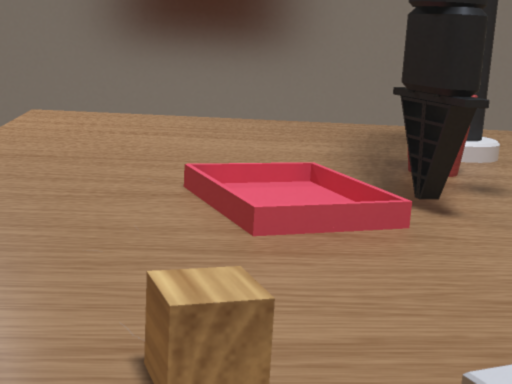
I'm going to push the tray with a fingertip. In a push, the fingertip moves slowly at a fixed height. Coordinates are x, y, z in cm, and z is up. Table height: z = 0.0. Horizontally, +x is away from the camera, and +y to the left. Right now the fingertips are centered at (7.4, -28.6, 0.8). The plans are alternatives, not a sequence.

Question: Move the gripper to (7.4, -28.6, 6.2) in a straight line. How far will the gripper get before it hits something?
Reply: All the way

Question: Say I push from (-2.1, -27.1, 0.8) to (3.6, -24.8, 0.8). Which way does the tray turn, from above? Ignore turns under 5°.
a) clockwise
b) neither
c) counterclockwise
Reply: c

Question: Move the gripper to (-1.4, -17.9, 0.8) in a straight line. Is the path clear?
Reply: No

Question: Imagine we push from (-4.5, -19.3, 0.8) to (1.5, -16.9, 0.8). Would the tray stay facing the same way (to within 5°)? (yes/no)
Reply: no

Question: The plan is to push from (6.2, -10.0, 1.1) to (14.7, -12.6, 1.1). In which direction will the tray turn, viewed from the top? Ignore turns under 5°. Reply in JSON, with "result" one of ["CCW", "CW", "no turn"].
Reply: {"result": "CW"}

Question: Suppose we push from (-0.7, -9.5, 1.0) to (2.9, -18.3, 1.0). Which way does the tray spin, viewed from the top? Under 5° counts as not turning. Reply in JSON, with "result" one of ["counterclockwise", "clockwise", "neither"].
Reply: {"result": "counterclockwise"}

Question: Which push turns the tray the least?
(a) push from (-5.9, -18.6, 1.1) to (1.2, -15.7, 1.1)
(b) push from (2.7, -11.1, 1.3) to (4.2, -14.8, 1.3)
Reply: (b)

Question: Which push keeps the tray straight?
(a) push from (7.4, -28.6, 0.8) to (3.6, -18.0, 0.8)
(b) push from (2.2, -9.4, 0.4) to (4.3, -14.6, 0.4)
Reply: (b)
